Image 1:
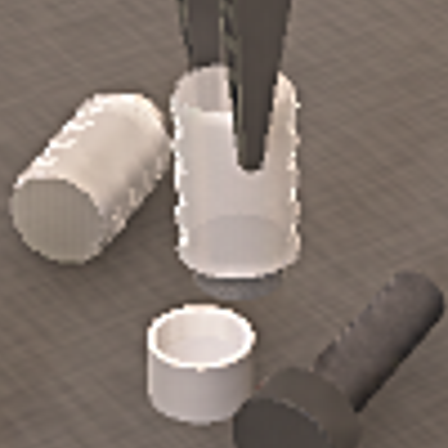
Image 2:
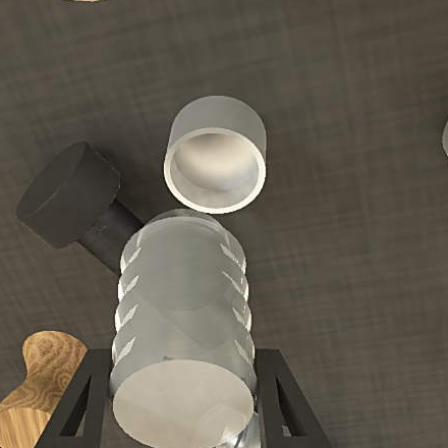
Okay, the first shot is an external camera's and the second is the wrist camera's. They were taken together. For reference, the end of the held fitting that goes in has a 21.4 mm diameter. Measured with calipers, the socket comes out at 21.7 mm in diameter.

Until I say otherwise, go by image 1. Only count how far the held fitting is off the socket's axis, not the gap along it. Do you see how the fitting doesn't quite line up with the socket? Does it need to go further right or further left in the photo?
It needs to go further left.
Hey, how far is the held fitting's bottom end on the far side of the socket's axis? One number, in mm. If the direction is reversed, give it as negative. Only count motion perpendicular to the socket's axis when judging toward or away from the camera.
-3
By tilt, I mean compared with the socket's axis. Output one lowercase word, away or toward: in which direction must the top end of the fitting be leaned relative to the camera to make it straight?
toward
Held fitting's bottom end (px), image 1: (240, 278)
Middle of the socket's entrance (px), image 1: (200, 336)
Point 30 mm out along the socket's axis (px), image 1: (199, 230)
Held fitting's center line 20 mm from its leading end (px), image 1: (237, 201)
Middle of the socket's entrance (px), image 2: (214, 172)
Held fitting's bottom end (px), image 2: (183, 244)
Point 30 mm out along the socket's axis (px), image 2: (205, 249)
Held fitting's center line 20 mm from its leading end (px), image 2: (183, 303)
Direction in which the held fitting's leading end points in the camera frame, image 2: [0.00, -0.63, 0.78]
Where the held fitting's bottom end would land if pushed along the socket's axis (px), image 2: (190, 197)
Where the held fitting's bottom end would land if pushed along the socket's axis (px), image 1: (239, 344)
